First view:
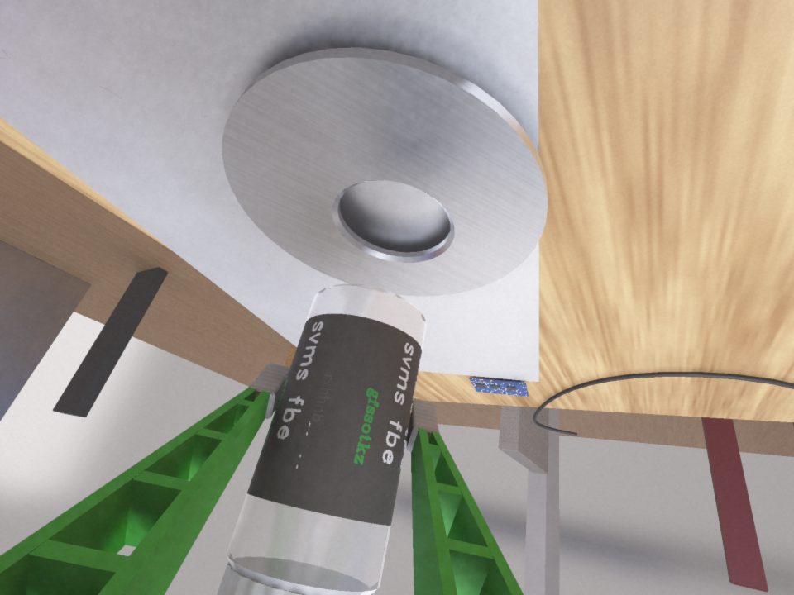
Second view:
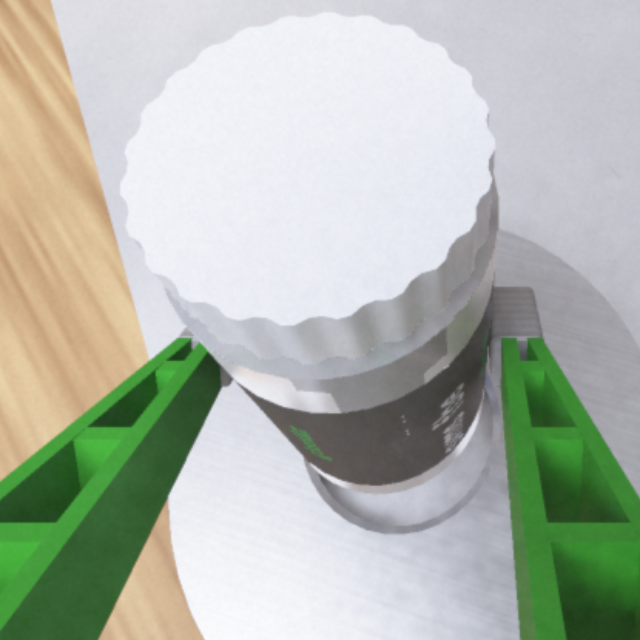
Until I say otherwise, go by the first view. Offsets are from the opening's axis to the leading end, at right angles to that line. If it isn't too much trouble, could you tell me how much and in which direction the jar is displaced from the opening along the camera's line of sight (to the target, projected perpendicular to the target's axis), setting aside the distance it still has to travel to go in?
2.9 mm toward the camera

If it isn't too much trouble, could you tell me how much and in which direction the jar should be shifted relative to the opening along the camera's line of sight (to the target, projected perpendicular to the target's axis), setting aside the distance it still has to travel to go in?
2.9 mm away from the camera
